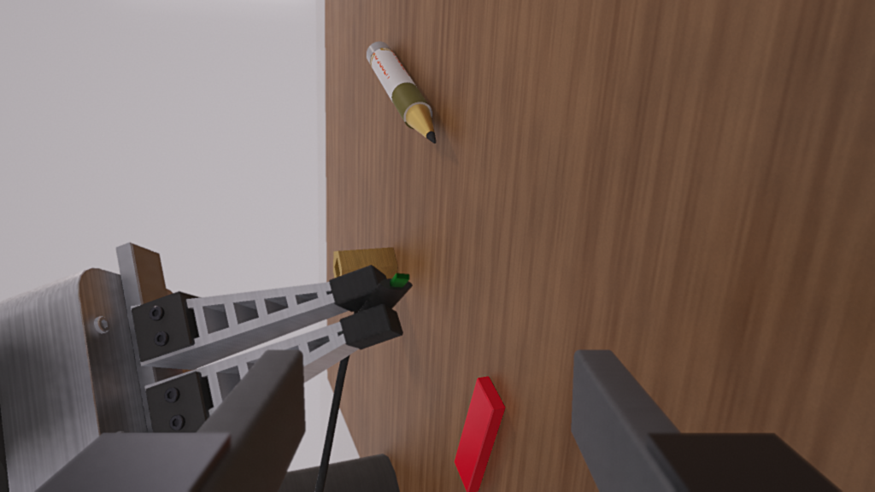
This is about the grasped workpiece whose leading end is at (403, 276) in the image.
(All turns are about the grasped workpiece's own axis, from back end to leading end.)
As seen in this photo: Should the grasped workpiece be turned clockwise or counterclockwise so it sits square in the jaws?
counterclockwise
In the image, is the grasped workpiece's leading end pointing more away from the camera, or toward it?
toward
